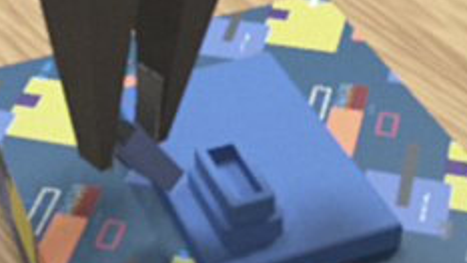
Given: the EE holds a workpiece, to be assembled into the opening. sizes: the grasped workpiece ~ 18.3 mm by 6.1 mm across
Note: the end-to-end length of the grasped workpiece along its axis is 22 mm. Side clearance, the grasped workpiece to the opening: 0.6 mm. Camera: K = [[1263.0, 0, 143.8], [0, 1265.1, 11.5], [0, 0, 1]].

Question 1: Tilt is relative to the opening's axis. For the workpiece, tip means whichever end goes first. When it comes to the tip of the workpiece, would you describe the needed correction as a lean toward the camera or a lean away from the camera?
Toward
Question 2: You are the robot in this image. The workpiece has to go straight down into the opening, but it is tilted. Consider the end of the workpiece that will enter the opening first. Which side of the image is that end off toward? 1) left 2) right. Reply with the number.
2
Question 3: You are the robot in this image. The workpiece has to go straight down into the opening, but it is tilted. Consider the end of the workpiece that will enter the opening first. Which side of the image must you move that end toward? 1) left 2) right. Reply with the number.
1
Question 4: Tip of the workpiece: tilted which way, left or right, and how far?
28° to the right
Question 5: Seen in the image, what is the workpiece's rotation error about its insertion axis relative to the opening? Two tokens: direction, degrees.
anticlockwise 22
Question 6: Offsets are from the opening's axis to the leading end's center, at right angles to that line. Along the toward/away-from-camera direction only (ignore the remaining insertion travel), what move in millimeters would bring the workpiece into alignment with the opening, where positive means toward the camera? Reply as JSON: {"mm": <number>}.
{"mm": -3.6}
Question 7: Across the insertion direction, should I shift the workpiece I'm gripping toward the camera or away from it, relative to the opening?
I should shift it away from the camera.
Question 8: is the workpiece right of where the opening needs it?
no
